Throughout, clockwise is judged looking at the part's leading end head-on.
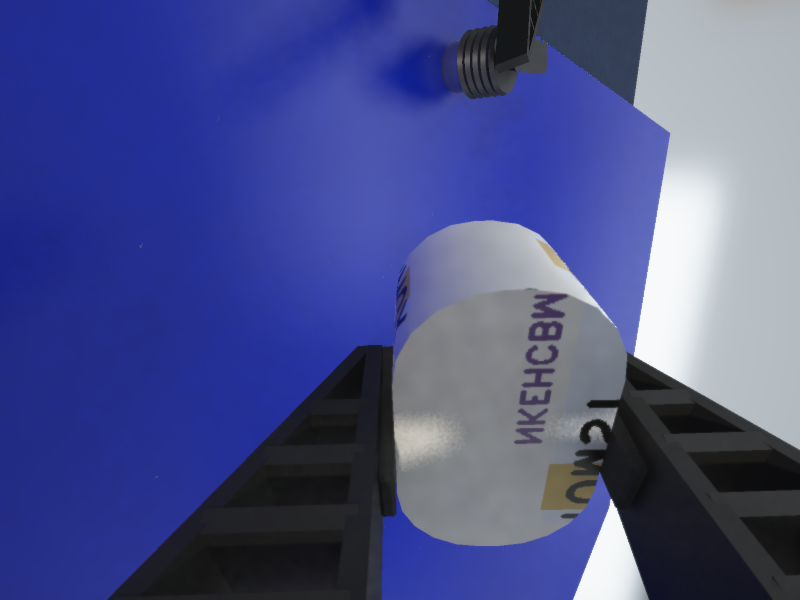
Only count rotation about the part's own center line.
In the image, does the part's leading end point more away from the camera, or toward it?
away
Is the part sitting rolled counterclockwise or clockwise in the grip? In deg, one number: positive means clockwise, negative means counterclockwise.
0
